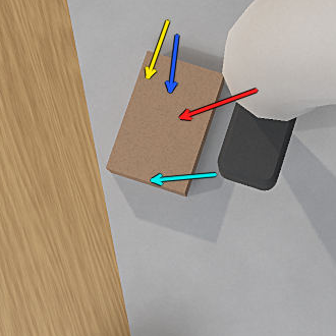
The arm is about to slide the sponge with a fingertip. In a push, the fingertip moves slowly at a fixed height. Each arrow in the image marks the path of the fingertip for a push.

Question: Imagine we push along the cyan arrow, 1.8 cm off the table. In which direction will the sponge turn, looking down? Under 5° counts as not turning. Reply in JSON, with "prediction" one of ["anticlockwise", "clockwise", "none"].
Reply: {"prediction": "clockwise"}
